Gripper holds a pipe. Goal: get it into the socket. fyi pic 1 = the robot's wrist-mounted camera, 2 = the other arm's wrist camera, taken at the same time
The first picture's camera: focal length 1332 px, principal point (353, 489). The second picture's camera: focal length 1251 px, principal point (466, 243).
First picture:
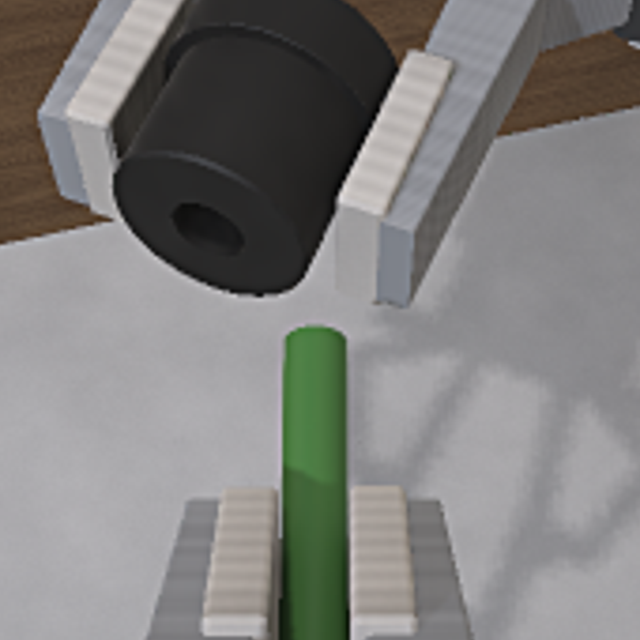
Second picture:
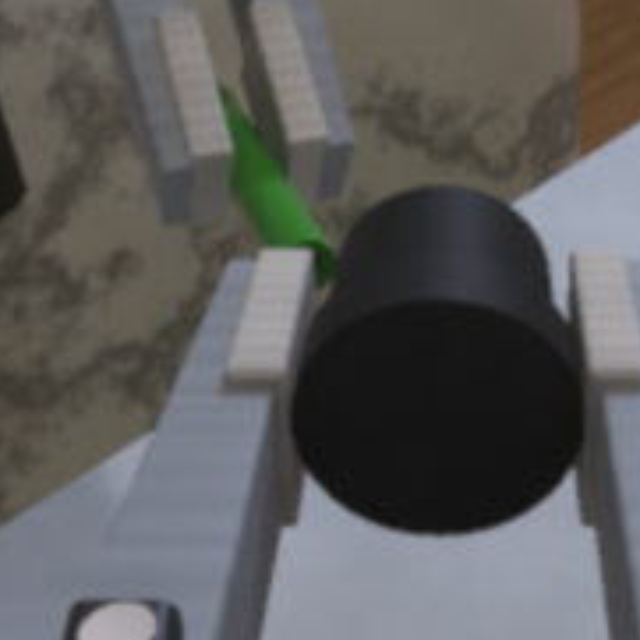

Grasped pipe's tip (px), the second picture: (307, 267)
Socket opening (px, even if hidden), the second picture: (442, 279)
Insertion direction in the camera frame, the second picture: [0.00, 0.48, -0.88]
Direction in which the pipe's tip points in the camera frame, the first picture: [-0.01, -0.91, 0.42]
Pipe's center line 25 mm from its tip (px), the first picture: (314, 577)
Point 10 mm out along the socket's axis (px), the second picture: (444, 232)
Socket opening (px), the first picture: (208, 230)
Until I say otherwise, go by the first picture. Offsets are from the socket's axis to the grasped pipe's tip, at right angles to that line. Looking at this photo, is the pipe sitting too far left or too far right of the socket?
It's sitting too far right.
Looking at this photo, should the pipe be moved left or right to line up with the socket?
It should be moved left.
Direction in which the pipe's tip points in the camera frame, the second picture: [0.37, 0.44, -0.82]
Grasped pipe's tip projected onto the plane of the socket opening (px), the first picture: (340, 288)
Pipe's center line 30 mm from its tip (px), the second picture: (244, 159)
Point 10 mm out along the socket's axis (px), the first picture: (167, 307)
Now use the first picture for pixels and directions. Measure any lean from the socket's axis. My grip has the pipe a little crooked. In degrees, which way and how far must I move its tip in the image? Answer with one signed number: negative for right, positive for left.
-21°
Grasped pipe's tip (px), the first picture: (315, 342)
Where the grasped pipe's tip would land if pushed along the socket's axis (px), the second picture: (300, 301)
